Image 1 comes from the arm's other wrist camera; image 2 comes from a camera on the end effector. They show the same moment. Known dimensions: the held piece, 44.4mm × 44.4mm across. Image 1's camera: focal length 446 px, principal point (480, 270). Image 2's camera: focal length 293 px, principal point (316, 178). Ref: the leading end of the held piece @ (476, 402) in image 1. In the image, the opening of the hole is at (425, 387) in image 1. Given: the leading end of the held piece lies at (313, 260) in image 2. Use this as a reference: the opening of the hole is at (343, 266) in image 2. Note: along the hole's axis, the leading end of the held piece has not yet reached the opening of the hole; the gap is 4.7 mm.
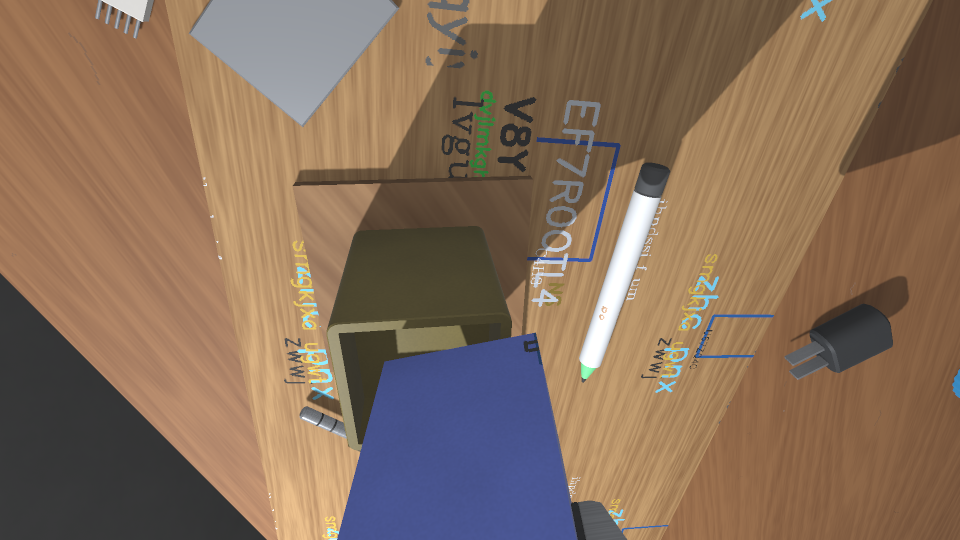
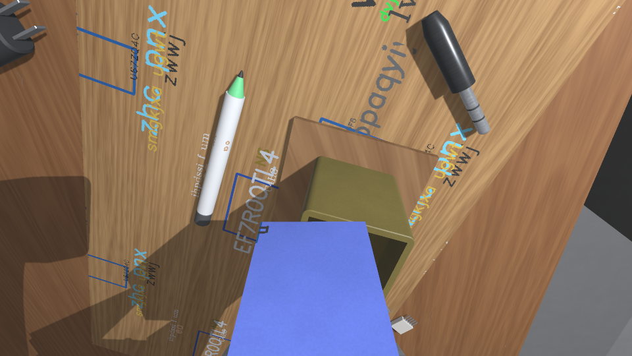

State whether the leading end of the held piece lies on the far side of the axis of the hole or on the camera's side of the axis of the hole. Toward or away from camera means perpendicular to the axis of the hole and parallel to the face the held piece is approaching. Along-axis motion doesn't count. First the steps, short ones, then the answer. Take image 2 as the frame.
Image 2: leading end at (313, 260), hole at (343, 266)
Image 1: leading end at (476, 402), hole at (425, 387)
Let g be the gap along the axis, d the offset away from image 2's camera, and s the offset to the right in image 2
s ≈ -14.6 mm
In image 2 it looks -2.1 mm out along the axis: 0.69 g + 0.72 d + 0.05 s = -2.1
In image 1 it looks 5.3 mm out along the axis: 0.7 g - 0.7 d + 0.16 s = 5.3
Solving: g = 4.6 mm, d = -6.3 mm
Answer: camera's side
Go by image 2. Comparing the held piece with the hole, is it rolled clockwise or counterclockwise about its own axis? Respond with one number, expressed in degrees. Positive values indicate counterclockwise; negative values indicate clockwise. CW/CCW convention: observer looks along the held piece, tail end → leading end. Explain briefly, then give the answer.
Across its leading end, its midline runs from (265, 260) to (361, 259)
Matched to the hole, that would run from (265, 251) to (358, 268)
So it's rolled about 14° counterclockwise
Answer: 14
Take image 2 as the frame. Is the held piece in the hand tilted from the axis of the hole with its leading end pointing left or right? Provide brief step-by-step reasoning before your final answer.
Leading end at (313, 260)
30 mm back along its center line: (313, 318)
If it were straight, that would be at (304, 316)
The difference has a component of 9.0 px right
At about 2.68 px/mm, that's 9.0 / 2.68 = 3.4 mm
Its tail end leans asin(3.4 / 30) = 7° that way, so its leading end points left
Answer: left
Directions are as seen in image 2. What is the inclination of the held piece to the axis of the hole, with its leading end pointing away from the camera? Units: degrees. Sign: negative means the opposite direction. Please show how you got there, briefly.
Leading end at (313, 260)
30 mm back along its center line: (313, 318)
If it were straight, that would be at (304, 316)
The difference has a component of 1.6 px away from the camera
At about 1.8 px/mm, that's 1.6 / 1.8 = 0.9 mm
Its tail end leans asin(0.9 / 30) = 2° that way, so its leading end points towards the camera
Answer: -2
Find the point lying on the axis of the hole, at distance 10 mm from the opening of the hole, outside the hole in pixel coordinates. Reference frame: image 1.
(425, 412)
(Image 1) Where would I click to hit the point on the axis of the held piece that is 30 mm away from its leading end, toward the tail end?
(477, 492)
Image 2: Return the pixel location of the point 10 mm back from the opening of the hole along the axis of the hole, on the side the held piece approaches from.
(343, 282)
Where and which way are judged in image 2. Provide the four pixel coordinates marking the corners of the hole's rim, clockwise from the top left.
(309, 216), (407, 242), (373, 308), (288, 286)
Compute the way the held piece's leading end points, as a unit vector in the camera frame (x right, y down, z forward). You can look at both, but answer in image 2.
[-0.01, -0.49, 0.87]
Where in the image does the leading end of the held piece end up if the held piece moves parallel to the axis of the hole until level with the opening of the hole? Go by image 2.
(314, 253)
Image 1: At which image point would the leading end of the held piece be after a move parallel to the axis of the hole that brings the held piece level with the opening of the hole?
(475, 391)
